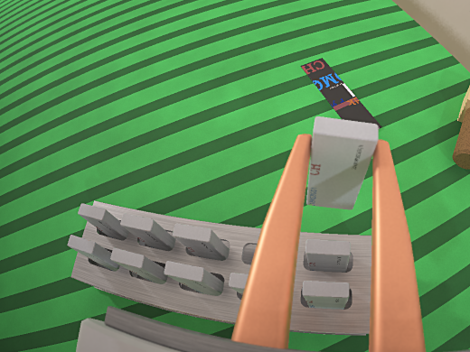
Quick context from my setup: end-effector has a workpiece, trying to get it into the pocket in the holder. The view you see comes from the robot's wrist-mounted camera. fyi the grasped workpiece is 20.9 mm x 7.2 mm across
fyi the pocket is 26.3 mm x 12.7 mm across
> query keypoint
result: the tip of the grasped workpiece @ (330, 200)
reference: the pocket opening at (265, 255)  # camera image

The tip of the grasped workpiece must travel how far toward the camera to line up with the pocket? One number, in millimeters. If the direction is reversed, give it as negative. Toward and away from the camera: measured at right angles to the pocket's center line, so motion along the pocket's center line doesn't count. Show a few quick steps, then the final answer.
Bottom at (330, 200), pocket at (265, 255)
Gap along the axis ≈ 40.5 mm
Pushed straight in, it lands at (329, 230)
Its miss has a component of 8.3 px away from the camera
Scale that way ≈ 1.72 px/mm
Offset = 8.3 / 1.72 = 4.8 mm
Answer: +4.8
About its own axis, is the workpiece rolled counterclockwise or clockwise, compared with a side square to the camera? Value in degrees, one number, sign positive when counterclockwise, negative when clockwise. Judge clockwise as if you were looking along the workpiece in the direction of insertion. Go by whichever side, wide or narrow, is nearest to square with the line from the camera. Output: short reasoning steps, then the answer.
Across its bottom, its midline runs from (307, 197) to (353, 203)
Square to the camera, that would run from (307, 195) to (353, 205)
So it's rolled about 7° counterclockwise
Answer: +7
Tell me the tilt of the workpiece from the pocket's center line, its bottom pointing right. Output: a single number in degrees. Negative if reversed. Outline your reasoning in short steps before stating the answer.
Bottom at (330, 200)
50 mm back along its center line: (345, 132)
If it were straight, that would be at (331, 135)
The difference has a component of 14.4 px right
At about 3.04 px/mm, that's 14.4 / 3.04 = 4.7 mm
Its rear end leans asin(4.7 / 50) = 5° that way, so its bottom points left
Answer: -5
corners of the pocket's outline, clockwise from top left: (244, 241), (290, 246), (288, 268), (240, 263)
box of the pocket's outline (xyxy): [240, 241, 290, 268]
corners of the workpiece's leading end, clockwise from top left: (307, 190), (353, 196), (353, 210), (306, 205)
